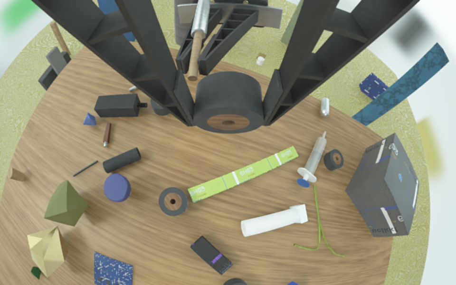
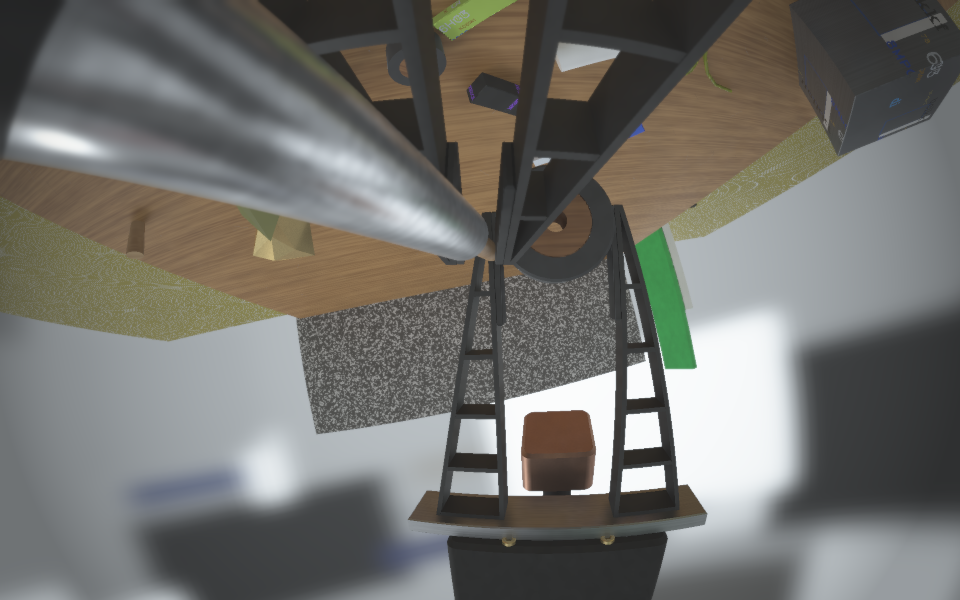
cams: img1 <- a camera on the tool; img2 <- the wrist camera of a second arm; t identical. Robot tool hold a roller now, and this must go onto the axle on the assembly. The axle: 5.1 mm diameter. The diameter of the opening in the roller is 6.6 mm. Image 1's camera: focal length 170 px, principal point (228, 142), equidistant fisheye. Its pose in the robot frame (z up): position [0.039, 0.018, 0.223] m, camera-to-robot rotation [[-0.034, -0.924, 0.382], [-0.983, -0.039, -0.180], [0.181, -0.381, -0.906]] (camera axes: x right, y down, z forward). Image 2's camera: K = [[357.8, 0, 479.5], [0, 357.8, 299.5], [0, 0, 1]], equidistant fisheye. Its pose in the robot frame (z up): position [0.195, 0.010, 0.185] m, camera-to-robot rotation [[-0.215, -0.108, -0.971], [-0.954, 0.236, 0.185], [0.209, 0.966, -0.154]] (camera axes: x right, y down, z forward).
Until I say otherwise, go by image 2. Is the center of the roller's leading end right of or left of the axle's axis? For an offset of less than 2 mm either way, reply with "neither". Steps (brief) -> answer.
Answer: Leading end at (555, 220), axle at (491, 251)
Gap along the axis ≈ 2.7 mm
Pushed straight on, it lands at (555, 218)
Its miss has a component of 65.1 px right
Scale that way ≈ 3.63 px/mm
Offset = 65.1 / 3.63 = 17.9 mm
Final answer: Right
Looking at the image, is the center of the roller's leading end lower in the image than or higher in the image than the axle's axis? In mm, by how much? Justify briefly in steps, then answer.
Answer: Leading end at (555, 220), axle at (491, 251)
Gap along the axis ≈ 2.7 mm
Pushed straight on, it lands at (555, 218)
Its miss has a component of 32.6 px up in the image
Scale that way ≈ 3.59 px/mm
Offset = 32.6 / 3.59 = 9.1 mm
Final answer: Higher, 9.1 mm
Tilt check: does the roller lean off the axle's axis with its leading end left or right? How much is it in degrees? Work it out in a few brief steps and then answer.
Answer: Leading end at (555, 220)
10 mm back along its center line: (554, 226)
If it were straight, that would be at (554, 226)
The difference has a component of 0.6 px left
At about 3.22 px/mm, that's 0.6 / 3.22 = 0.2 mm
Its back end leans asin(0.2 / 10) = 1° that way, so its leading end points right
Final answer: Right, 1 degree
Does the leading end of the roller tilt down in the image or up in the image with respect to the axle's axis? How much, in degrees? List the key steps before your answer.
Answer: Leading end at (555, 220)
10 mm back along its center line: (554, 226)
If it were straight, that would be at (554, 226)
The difference has a component of 0.7 px down in the image
At about 3.18 px/mm, that's 0.7 / 3.18 = 0.2 mm
Its back end leans asin(0.2 / 10) = 1° that way, so its leading end points up in the image
Final answer: Up, 1 degree
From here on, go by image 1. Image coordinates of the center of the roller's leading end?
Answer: (228, 90)
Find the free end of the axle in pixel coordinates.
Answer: (192, 78)
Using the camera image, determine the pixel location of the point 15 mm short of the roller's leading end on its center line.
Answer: (228, 115)
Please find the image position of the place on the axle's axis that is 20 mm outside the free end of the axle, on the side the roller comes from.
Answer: (189, 114)
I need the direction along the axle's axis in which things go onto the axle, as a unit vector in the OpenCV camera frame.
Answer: [-0.01, -0.97, 0.24]
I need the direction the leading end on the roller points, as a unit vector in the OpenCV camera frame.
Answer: [0.01, -0.97, 0.26]
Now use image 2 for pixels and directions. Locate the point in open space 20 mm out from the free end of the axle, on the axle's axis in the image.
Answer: (500, 257)
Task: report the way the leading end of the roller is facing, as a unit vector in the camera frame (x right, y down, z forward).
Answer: [-0.16, 0.02, -0.99]
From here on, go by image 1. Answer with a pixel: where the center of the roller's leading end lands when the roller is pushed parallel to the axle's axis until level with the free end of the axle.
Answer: (228, 85)
